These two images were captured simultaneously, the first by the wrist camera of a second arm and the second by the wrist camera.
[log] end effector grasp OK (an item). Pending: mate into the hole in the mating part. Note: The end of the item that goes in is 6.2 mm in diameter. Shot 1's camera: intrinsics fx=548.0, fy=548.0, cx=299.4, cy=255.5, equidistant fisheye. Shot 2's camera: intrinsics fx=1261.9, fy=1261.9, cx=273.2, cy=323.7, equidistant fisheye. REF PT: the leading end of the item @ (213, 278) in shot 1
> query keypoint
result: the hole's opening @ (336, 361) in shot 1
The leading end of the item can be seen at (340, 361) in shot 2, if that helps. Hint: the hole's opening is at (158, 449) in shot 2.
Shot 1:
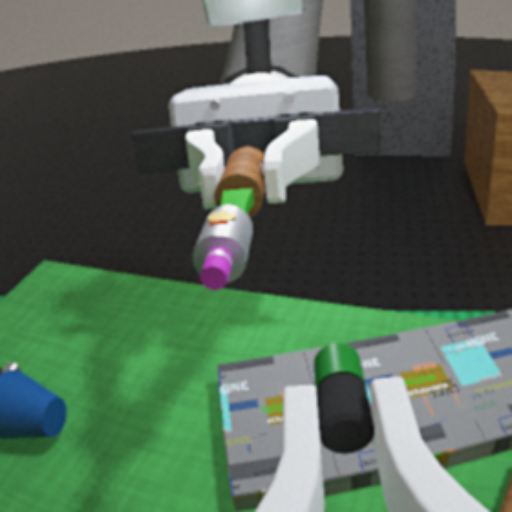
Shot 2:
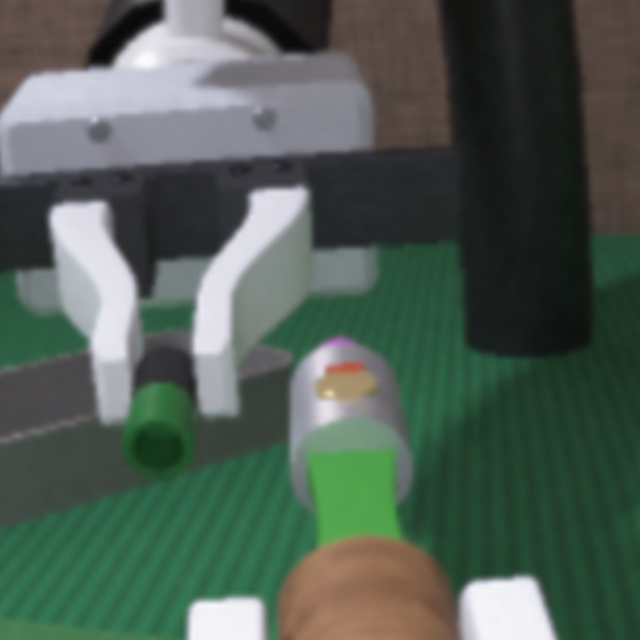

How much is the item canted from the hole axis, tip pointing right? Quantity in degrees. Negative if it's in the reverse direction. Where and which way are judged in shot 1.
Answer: -1.0
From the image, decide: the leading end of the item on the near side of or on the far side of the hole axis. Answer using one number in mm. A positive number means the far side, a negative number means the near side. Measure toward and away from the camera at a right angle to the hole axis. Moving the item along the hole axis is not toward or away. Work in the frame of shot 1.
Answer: -13.1
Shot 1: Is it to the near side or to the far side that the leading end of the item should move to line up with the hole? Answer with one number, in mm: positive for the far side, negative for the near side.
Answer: 13.1
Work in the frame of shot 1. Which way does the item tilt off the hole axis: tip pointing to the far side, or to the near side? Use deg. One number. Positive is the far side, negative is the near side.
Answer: 2.5
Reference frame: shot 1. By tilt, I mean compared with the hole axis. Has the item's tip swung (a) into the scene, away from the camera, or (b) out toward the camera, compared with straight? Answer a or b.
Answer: a
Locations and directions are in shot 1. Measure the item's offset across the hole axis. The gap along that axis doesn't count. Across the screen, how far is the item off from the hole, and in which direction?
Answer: 26.9 mm to the left
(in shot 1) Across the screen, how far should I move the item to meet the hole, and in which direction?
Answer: 26.9 mm to the right
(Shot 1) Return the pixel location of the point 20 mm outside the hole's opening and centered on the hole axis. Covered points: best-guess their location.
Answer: (330, 315)
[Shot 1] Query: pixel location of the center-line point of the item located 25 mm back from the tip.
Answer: (227, 233)
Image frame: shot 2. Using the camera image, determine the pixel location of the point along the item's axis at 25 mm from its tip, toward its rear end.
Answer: (350, 455)
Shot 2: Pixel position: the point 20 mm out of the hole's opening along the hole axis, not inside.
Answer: (148, 529)
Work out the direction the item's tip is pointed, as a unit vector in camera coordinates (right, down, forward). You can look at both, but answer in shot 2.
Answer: [0.01, -0.37, 0.93]
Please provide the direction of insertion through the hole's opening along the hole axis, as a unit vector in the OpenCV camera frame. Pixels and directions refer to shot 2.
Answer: [-0.02, -0.40, 0.91]
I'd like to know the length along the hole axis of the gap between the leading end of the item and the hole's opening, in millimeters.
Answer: 10.6 mm
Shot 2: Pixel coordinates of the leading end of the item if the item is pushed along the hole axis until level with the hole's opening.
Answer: (334, 326)
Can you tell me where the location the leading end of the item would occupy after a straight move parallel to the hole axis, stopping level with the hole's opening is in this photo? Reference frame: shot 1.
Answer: (207, 301)
